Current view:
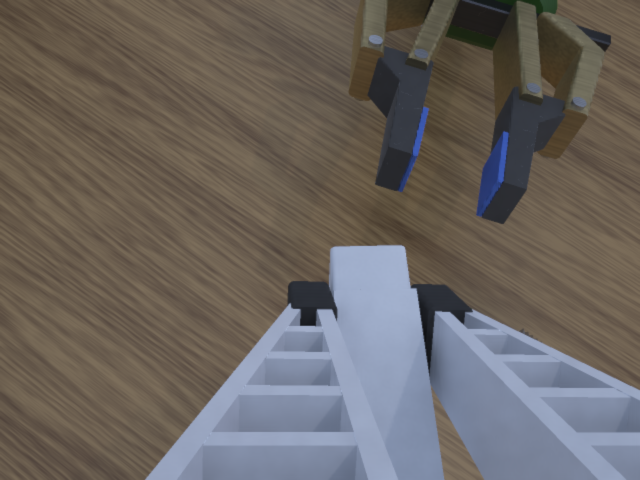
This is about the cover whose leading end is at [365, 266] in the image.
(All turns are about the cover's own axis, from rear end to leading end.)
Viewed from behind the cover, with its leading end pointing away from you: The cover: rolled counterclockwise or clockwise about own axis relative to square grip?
counterclockwise
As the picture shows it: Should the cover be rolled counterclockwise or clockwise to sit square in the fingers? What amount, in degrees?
clockwise, 4.6 degrees
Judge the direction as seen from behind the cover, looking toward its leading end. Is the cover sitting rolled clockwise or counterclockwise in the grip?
counterclockwise
